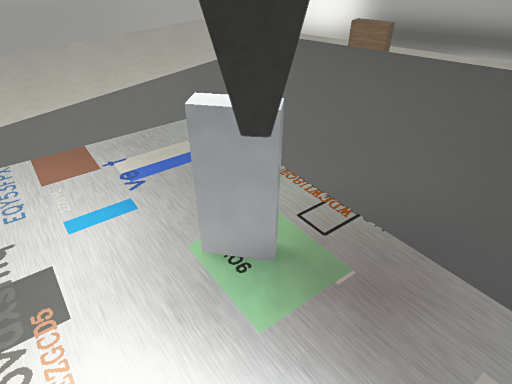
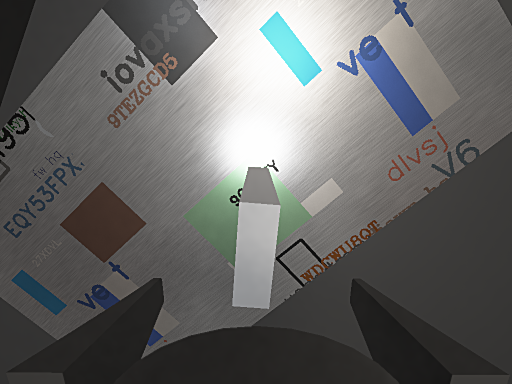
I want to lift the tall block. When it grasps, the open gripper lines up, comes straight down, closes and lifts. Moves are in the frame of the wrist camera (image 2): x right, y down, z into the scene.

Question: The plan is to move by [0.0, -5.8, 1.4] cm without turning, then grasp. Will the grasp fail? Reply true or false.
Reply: false
